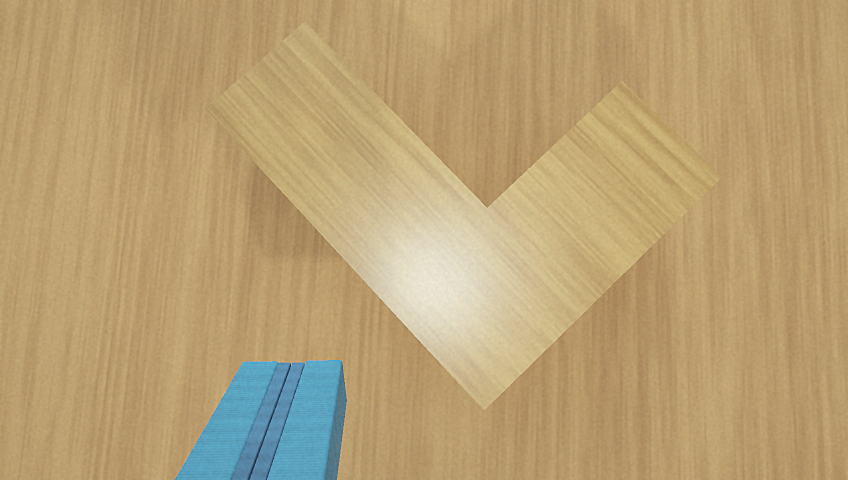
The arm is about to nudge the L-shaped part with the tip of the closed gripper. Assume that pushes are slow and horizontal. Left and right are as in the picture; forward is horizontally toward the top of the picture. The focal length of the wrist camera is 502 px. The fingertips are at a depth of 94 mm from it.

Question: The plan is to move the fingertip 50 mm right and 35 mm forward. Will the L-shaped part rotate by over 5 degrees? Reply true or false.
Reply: true

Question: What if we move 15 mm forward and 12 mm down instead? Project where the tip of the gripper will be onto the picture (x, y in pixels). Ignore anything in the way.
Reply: [312, 303]
